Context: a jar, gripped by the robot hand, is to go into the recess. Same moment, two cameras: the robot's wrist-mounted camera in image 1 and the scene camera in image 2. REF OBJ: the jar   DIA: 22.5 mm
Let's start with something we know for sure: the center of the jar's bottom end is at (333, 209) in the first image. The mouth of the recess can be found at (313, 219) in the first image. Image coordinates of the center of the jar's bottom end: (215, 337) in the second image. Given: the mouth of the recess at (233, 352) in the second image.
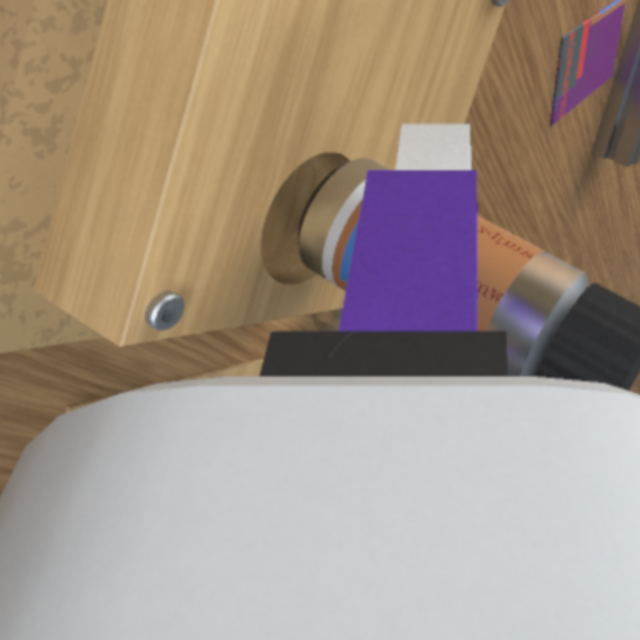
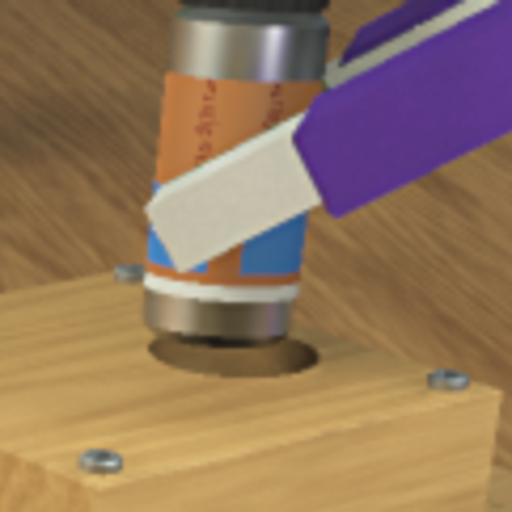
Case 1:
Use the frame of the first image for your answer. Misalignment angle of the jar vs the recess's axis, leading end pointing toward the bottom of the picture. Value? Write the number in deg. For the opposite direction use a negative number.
-4
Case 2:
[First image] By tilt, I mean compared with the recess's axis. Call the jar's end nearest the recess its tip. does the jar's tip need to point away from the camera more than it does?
yes
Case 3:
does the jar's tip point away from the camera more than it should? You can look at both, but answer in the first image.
no
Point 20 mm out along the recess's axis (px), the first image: (402, 261)
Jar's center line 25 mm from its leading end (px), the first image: (447, 274)
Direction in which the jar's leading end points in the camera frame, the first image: [-0.84, -0.45, 0.31]
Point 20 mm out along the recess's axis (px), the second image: (247, 220)
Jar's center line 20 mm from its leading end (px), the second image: (230, 201)
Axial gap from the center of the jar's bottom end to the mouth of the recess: 2 mm
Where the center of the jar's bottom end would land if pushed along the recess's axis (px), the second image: (213, 353)
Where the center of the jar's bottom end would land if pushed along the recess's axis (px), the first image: (322, 204)
